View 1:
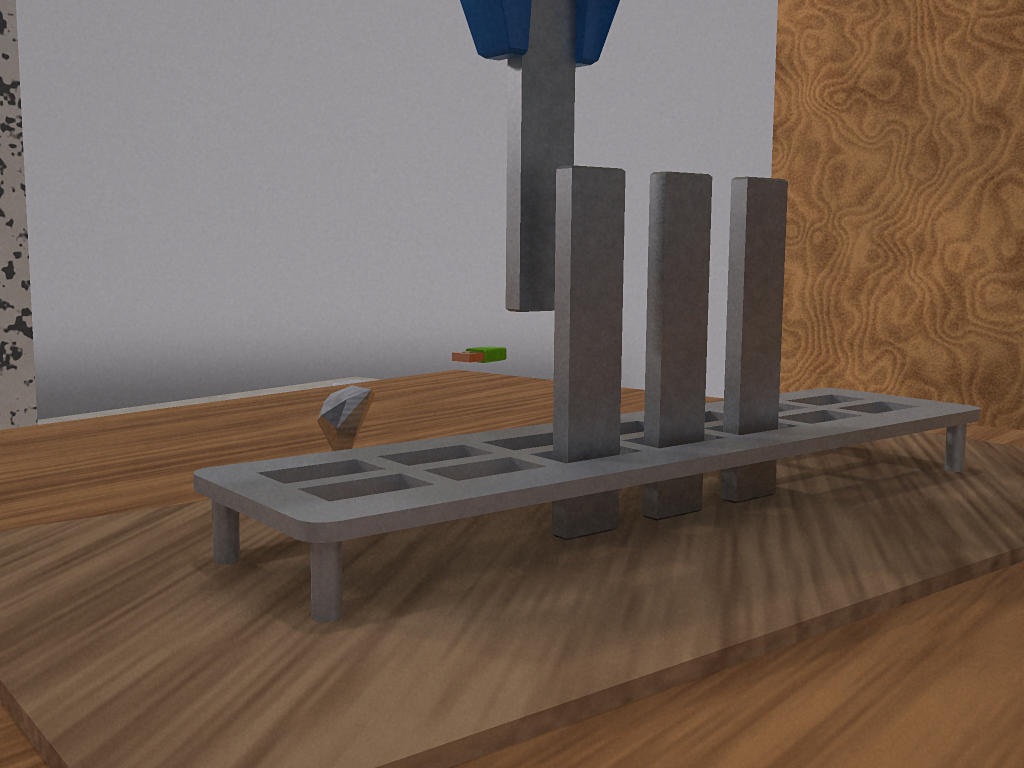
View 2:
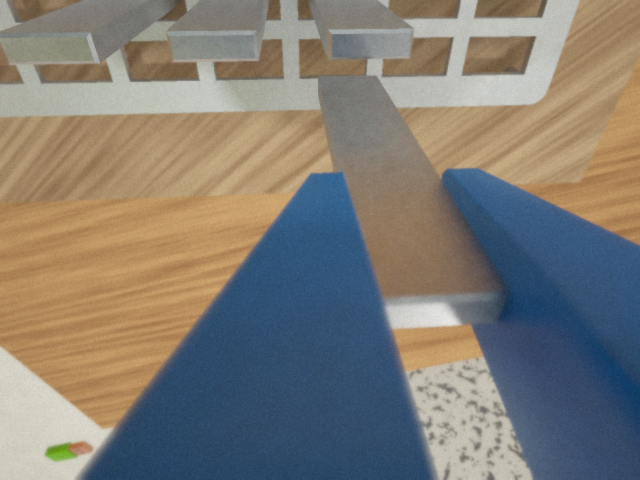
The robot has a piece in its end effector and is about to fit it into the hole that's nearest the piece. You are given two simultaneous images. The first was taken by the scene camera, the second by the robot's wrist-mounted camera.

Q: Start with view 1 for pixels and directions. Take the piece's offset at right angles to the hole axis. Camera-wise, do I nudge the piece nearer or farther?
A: farther
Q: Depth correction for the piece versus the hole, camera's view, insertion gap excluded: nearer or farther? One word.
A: farther
